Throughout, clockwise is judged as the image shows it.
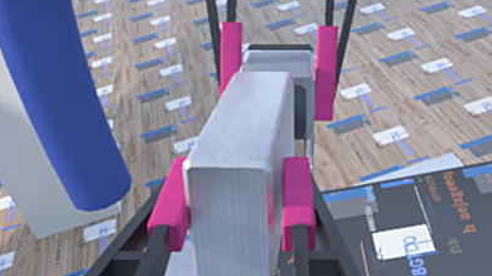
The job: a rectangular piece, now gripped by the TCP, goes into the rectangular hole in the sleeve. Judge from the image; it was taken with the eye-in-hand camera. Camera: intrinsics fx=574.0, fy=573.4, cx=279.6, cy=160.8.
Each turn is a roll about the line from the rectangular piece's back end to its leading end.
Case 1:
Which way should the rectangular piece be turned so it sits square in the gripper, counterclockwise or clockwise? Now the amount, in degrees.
1 degree clockwise

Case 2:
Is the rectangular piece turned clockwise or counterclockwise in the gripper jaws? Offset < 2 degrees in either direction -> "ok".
ok
